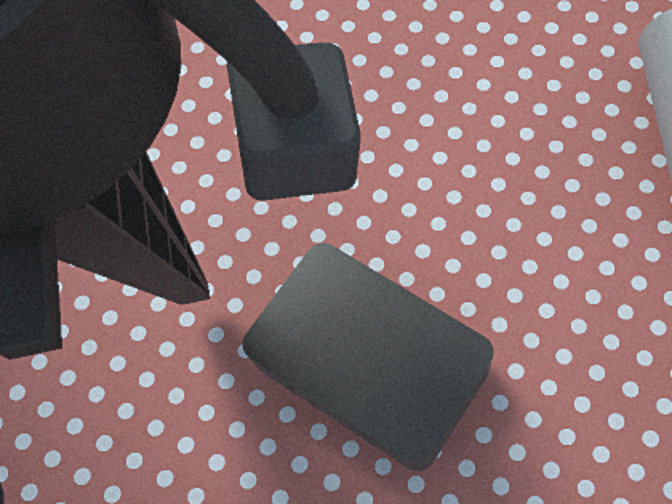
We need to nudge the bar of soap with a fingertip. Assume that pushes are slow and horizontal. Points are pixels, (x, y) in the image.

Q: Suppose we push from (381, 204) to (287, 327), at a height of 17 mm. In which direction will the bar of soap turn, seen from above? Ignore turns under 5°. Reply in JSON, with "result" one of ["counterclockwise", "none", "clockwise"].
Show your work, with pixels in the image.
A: In the image, it goes mostly down.
The center of mass is at (370, 355). Projected to the push's height, it's at (368, 351).
The push's line passes left of the center of mass.
Pushing down, left of the center of mass, turns it counterclockwise.
Answer: {"result": "counterclockwise"}
